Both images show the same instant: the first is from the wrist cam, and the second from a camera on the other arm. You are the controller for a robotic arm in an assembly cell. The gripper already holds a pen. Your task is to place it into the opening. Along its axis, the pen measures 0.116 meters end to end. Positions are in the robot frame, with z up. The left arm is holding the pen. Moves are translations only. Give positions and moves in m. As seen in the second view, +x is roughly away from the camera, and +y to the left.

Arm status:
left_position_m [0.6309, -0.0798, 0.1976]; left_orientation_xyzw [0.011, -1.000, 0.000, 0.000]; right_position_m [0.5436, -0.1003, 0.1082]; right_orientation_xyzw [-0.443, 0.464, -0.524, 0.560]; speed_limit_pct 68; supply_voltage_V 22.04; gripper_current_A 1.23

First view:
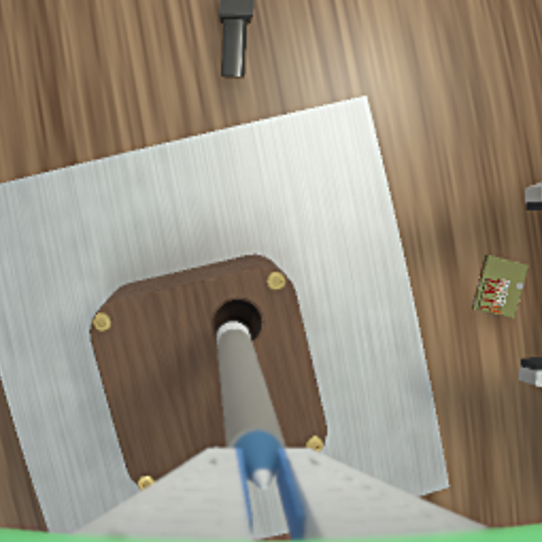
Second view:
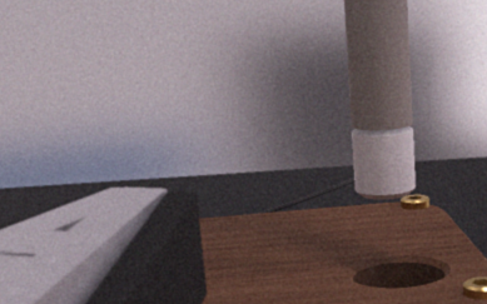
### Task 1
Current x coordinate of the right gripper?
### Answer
0.5436 m
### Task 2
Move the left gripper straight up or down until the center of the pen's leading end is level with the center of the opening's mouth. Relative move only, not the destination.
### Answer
[0.0000, 0.0000, -0.0130]
